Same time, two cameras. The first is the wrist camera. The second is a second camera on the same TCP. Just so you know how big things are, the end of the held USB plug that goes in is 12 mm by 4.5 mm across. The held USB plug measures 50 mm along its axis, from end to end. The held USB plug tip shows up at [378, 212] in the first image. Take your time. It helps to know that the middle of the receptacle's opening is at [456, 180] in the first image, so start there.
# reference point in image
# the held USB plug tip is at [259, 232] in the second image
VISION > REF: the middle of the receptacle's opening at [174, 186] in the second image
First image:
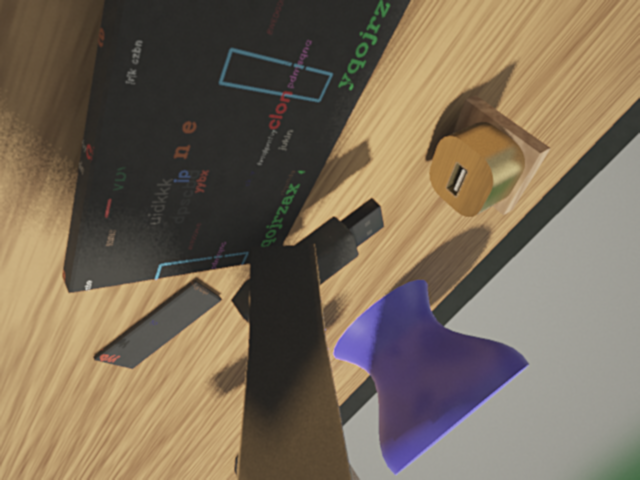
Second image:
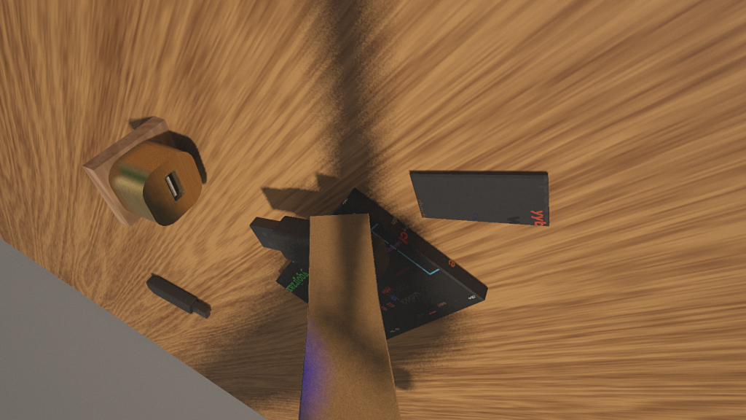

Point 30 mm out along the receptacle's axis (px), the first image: [390, 214]
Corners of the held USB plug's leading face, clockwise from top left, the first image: [371, 196], [381, 205], [385, 227], [375, 218]
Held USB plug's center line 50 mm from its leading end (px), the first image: [242, 314]
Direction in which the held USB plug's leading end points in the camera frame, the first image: [0.79, -0.59, 0.14]
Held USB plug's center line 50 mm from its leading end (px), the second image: [382, 257]
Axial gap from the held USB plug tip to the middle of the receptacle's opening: 37.1 mm
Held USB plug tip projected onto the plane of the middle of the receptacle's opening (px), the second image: [178, 199]
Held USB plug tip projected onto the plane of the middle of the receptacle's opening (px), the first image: [464, 168]
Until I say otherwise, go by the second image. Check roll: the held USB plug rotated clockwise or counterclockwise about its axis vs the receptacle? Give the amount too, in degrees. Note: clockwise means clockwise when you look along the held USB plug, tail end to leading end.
Counterclockwise, 3 deg
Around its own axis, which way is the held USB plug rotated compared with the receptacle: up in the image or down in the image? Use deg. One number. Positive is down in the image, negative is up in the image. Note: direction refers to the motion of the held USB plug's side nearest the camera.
3
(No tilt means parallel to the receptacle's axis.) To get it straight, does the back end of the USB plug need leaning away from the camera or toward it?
Away from the camera
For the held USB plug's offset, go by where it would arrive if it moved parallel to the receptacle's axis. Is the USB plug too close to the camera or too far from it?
Too far
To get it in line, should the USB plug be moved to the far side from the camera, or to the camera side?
To the camera side, 4.7 mm.
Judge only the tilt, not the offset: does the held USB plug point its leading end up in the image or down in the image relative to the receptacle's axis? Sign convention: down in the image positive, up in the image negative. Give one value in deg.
8
